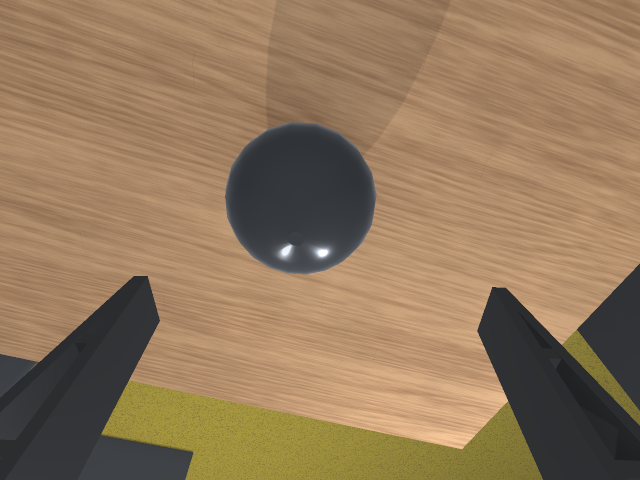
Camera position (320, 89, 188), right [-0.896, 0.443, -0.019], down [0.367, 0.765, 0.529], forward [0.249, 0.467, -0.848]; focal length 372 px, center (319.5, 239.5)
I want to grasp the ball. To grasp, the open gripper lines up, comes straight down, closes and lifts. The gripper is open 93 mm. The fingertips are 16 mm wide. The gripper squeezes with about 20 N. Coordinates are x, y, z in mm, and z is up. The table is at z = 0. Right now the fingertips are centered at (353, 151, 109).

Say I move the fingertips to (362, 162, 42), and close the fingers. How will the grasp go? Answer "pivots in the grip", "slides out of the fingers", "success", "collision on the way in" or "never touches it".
success
